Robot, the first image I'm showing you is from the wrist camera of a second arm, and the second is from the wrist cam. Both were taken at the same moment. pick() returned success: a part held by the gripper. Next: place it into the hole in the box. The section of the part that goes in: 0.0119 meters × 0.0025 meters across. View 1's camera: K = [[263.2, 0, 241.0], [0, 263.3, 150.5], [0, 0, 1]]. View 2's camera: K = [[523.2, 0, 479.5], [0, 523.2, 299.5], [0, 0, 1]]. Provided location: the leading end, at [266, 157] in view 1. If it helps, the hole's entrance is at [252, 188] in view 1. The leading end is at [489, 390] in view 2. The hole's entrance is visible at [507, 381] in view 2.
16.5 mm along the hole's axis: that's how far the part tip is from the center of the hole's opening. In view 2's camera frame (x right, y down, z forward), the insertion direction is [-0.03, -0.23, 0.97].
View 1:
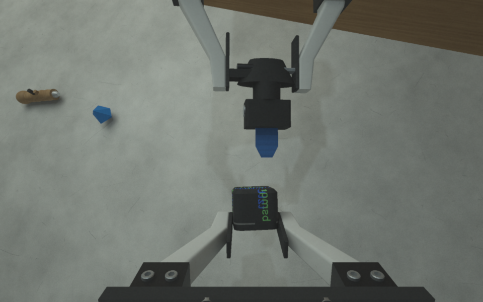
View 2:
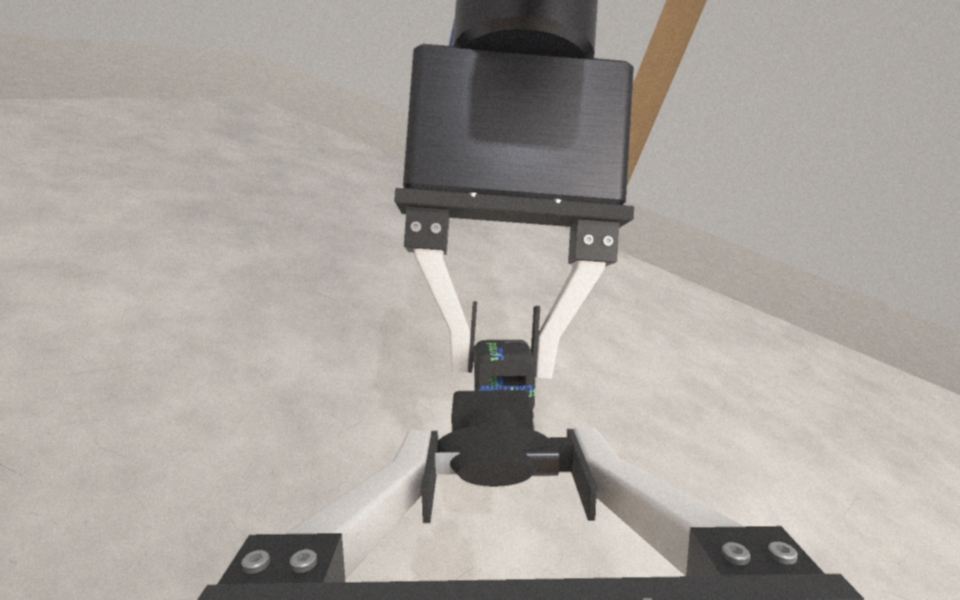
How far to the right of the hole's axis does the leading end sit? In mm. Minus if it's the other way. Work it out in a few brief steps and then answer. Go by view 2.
Leading end at [489, 390], hole at [507, 381]
Gap along the axis ≈ 16.5 mm
Pushed straight in, it lands at [487, 372]
Its miss has a component of 18.5 px left
Scale that way ≈ 2.64 px/mm
Offset = 18.5 / 2.64 = 7.0 mm
Answer: -7.0

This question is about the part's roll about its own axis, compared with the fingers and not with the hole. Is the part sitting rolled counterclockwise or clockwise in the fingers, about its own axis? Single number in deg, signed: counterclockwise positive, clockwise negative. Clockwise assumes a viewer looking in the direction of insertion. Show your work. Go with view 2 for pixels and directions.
Across its leading end, its midline runs from [480, 390] to [497, 390]
Square in the fingers, that would run from [480, 390] to [497, 390]
So it's rolled about 0°
Answer: 0

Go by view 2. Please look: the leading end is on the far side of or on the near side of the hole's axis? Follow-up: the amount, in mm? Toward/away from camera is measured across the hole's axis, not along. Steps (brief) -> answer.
View 2: leading end at [489, 390], hole at [507, 381]
View 1: leading end at [266, 157], hole at [252, 188]
Let g be the gap along the axis, d the offset away from view 2's camera, and s the offset to the right in view 2
s ≈ -7.0 mm
In view 2 it looks 1.5 mm out along the axis: 0.39 g + 0.92 d + 0.04 s = 1.5
In view 1 it looks 16.2 mm out along the axis: 1.0 g + 0.08 d - 0.02 s = 16.2
Solving: g = 16.5 mm, d = -5.0 mm
Answer: 5.0 mm to the near side

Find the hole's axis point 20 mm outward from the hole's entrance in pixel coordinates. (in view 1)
[251, 151]

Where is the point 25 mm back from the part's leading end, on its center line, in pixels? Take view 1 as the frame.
[266, 111]

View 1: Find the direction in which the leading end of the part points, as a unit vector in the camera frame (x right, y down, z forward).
[0.00, 1.00, -0.04]

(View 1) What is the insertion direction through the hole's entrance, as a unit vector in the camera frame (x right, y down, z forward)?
[0.02, 1.00, -0.05]

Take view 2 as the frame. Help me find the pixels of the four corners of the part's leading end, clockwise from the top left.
[480, 388], [497, 388], [497, 391], [480, 392]

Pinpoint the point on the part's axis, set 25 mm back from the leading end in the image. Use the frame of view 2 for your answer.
[491, 422]

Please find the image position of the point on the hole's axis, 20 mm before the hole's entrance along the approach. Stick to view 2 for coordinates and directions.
[512, 404]

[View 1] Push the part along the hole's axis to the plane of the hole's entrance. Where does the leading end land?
[267, 188]

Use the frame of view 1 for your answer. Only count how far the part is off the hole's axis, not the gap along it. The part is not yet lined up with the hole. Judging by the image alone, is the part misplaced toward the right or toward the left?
Toward the right

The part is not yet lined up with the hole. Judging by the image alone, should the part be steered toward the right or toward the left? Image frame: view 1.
Toward the left
